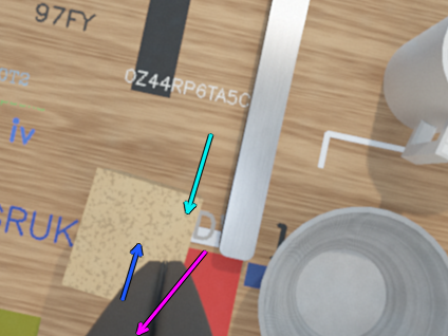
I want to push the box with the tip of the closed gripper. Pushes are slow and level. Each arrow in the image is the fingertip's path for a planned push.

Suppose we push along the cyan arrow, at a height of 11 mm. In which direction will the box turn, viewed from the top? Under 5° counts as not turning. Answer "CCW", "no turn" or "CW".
CW
